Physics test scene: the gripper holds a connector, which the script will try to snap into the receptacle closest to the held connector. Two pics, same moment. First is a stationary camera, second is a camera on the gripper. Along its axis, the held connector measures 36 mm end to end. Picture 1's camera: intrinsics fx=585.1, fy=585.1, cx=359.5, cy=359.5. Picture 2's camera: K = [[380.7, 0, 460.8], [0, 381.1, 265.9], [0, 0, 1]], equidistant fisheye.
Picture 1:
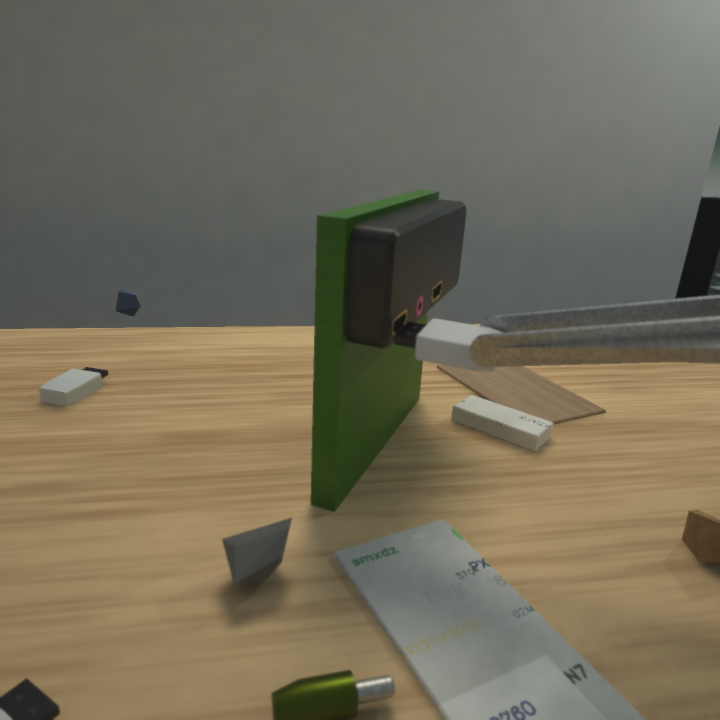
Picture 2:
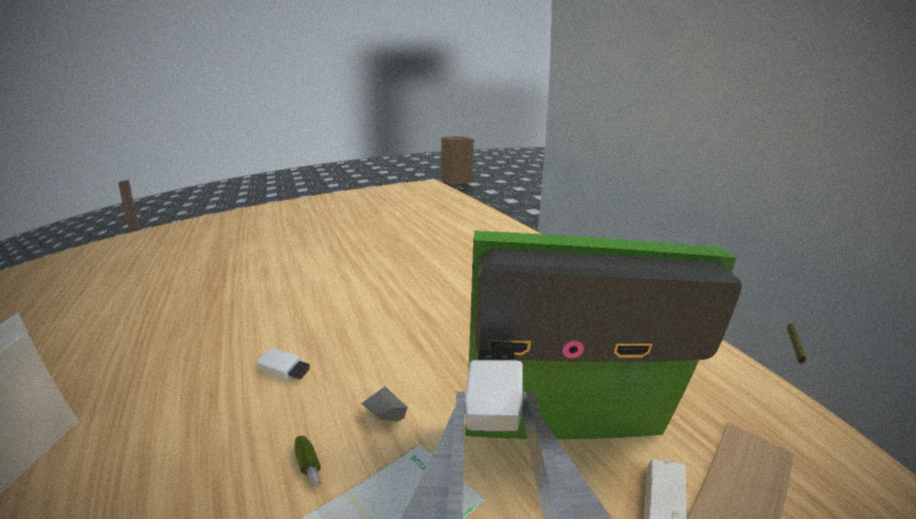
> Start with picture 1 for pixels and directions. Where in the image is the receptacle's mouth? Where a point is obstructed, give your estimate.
[399, 323]

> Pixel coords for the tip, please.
[400, 333]

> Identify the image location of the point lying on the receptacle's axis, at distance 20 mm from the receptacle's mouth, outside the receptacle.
[452, 332]

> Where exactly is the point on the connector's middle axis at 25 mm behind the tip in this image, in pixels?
[468, 346]

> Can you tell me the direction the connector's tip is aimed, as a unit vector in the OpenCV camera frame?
[-0.91, -0.19, 0.37]

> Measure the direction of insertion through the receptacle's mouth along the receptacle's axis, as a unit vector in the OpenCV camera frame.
[-0.93, -0.18, 0.33]

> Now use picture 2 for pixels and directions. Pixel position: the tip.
[496, 354]

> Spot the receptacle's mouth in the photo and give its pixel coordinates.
[509, 347]

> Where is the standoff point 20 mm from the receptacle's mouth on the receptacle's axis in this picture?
[510, 382]

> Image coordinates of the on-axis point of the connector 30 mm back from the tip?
[493, 410]

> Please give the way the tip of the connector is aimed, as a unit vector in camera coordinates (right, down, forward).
[0.12, -0.43, 0.90]

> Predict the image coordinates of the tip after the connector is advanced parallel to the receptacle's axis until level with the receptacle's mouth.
[497, 351]

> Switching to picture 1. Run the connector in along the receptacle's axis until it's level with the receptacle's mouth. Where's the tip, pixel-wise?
[394, 332]

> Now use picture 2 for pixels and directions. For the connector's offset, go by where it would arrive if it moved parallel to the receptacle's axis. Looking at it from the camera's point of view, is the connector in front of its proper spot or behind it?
behind

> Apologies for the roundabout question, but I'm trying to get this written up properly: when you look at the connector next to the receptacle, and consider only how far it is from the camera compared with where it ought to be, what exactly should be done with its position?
Move it closer to the camera

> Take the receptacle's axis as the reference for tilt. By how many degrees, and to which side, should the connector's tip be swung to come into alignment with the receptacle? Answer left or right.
2.0 degrees, left

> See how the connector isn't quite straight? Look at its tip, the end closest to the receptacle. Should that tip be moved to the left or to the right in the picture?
Left

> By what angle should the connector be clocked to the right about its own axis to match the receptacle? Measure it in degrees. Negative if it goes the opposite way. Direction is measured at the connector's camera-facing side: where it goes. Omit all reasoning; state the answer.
+5.0

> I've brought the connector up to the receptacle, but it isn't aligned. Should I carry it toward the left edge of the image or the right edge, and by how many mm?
The right edge, 4.8 mm

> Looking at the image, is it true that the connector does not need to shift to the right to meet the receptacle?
No

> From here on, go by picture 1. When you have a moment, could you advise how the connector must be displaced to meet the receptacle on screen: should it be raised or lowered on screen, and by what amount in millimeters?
Raised, 3.6 mm

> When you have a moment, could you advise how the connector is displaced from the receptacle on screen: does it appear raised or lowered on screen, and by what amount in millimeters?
Lowered, 3.6 mm
